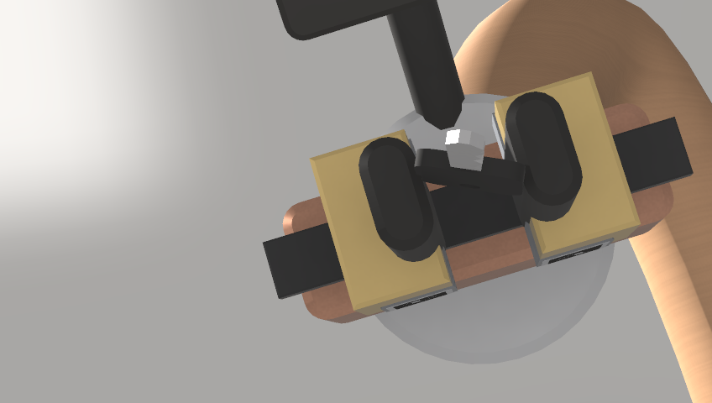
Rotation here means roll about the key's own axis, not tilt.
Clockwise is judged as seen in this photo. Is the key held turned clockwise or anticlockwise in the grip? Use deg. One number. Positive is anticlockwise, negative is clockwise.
-26

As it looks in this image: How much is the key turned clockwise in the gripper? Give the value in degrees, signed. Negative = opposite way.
26

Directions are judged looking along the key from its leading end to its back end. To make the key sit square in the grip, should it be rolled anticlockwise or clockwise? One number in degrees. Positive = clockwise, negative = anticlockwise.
-26
